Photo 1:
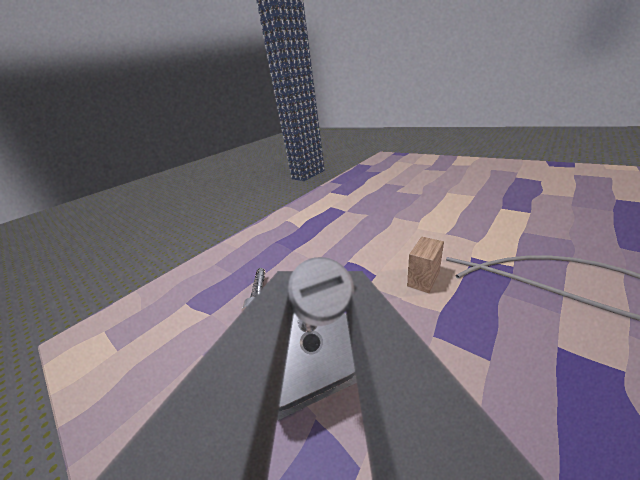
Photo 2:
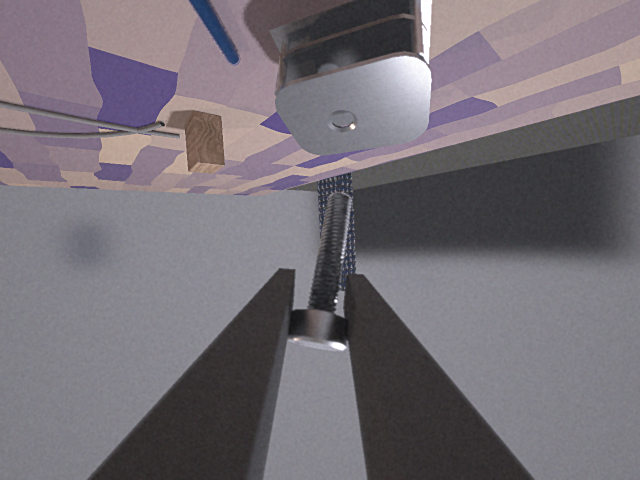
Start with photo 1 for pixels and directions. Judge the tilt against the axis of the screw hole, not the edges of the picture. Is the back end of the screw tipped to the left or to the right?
right

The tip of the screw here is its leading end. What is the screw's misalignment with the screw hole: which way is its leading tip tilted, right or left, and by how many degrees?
Left, 5 degrees

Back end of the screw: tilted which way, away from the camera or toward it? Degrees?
Toward the camera, 12°

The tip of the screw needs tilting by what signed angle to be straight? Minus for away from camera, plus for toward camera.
+12°

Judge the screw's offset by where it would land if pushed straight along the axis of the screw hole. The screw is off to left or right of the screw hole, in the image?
Left

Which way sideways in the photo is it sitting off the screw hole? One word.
left

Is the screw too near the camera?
Yes

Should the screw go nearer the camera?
No
